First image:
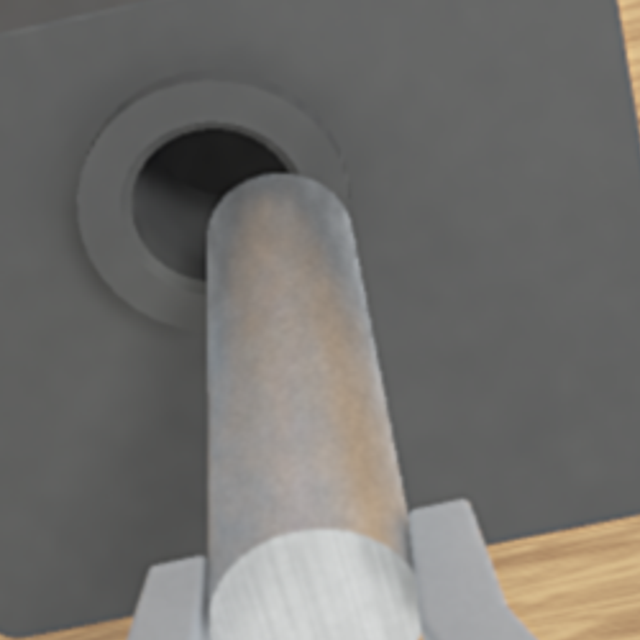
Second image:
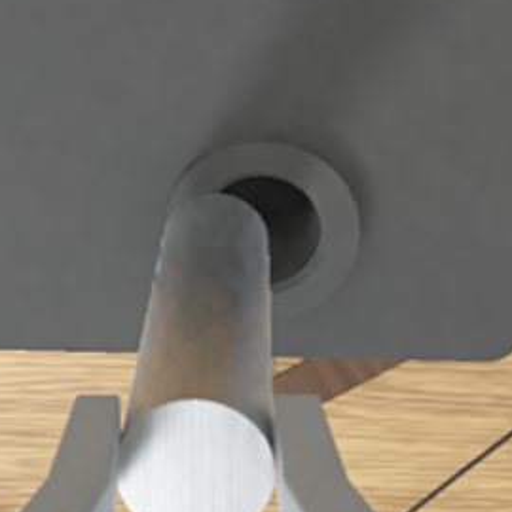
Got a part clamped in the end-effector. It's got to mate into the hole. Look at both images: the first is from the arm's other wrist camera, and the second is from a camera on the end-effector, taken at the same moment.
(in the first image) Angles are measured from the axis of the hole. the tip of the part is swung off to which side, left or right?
left
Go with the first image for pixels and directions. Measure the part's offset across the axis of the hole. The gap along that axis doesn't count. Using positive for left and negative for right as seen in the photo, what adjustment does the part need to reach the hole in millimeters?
+10 mm
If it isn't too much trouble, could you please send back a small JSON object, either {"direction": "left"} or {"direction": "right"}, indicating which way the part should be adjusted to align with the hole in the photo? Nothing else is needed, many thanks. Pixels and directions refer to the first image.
{"direction": "left"}
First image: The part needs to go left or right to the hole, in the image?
Left
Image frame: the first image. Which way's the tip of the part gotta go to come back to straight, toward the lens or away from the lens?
Away
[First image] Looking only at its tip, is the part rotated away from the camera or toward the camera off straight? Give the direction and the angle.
Toward the camera, 3°
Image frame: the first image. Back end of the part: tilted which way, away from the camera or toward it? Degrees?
Away from the camera, 3°
